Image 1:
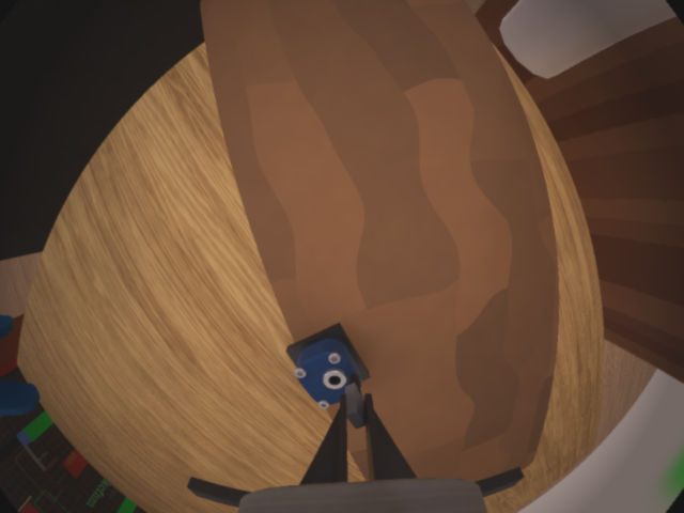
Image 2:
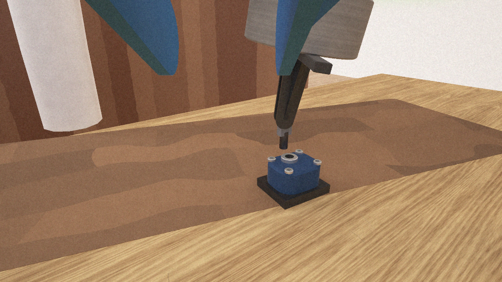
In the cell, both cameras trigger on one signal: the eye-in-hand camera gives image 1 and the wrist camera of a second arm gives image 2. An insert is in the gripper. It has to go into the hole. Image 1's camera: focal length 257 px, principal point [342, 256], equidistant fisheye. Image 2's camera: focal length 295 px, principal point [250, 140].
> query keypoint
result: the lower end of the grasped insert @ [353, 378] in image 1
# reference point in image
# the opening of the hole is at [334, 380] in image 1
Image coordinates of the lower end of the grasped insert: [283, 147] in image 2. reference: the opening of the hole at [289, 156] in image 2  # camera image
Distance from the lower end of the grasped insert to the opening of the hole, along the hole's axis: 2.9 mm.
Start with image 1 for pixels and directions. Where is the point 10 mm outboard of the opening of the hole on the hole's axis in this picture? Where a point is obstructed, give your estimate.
[334, 390]
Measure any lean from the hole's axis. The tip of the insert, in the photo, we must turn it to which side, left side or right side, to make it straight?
left
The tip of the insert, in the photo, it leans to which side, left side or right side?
right
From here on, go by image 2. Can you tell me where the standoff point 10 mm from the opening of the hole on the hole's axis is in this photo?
[290, 145]
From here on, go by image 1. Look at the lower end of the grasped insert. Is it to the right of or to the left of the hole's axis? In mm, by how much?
Right, 11.1 mm
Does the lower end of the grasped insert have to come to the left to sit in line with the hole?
Yes
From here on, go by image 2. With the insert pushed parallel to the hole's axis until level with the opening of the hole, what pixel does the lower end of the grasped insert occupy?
[283, 150]
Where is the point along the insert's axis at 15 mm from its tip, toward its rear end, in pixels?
[284, 131]
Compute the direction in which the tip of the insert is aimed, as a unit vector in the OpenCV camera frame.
[0.00, 0.91, 0.42]
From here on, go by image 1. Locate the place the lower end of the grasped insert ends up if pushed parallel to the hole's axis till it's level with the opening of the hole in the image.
[353, 375]
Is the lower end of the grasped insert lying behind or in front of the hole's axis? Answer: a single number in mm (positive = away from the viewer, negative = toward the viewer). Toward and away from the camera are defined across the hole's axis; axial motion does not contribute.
-2.7
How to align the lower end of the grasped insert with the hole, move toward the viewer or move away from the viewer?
Away
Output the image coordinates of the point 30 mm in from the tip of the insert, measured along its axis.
[355, 413]
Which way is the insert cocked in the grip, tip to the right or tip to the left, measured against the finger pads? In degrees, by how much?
0°
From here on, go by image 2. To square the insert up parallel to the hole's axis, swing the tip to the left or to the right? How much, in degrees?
0°
